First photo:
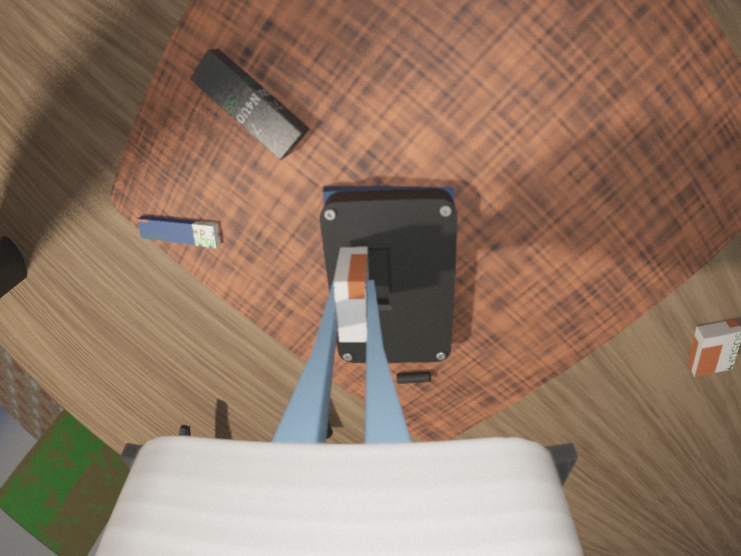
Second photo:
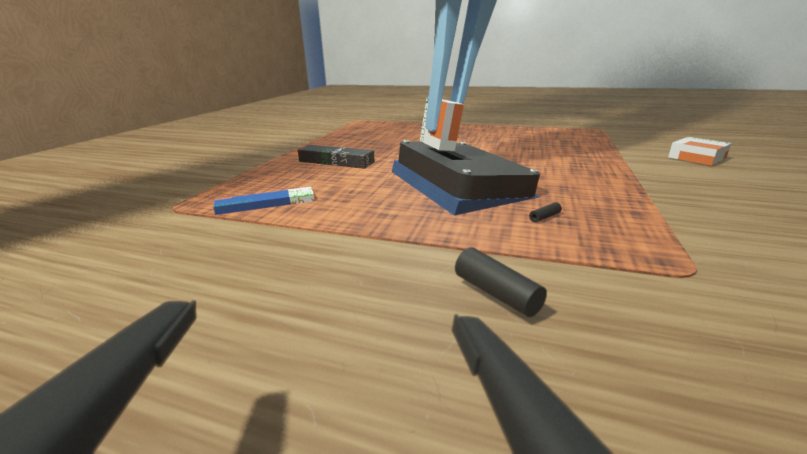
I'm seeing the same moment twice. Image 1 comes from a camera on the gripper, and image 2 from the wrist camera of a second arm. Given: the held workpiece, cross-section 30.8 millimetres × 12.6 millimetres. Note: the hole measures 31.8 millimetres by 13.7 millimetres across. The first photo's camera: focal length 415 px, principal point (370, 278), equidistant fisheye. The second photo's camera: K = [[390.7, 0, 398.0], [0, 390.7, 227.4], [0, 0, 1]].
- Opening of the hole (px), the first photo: (374, 280)
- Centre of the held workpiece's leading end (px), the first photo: (355, 275)
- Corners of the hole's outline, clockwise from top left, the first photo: (357, 252), (386, 251), (389, 306), (362, 307)
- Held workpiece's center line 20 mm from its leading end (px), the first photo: (353, 298)
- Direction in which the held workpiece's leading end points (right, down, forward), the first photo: [0.02, -0.51, 0.86]
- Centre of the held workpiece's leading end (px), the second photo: (436, 146)
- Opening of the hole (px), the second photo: (449, 153)
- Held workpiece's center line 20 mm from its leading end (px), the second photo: (441, 117)
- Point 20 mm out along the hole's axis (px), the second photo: (453, 125)
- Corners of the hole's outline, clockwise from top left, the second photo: (430, 148), (446, 149), (469, 159), (452, 159)
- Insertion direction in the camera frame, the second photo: [-0.11, 0.92, 0.38]
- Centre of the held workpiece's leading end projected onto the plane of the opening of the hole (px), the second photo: (435, 151)
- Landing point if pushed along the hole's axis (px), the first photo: (356, 271)
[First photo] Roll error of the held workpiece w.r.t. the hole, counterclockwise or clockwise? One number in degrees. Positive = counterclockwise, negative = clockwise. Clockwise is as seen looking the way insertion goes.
-1.9
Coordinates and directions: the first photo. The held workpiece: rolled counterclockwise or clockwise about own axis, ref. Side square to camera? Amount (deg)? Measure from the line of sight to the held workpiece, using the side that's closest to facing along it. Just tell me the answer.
8.3° counterclockwise
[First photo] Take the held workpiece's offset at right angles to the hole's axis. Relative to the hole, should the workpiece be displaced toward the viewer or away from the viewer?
Away from the viewer
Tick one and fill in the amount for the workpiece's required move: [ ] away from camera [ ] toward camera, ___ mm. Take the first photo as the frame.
Away from camera, 4 mm
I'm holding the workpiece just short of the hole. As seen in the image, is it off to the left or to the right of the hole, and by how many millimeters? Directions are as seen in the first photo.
To the left, 9 mm
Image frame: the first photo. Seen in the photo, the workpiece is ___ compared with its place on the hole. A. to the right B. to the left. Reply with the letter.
B
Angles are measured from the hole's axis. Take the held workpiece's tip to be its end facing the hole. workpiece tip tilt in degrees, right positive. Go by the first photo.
-2.5
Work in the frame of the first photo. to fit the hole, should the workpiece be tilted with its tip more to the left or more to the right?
right
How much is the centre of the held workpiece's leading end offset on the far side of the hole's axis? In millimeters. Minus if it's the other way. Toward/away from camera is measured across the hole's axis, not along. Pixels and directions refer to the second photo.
0
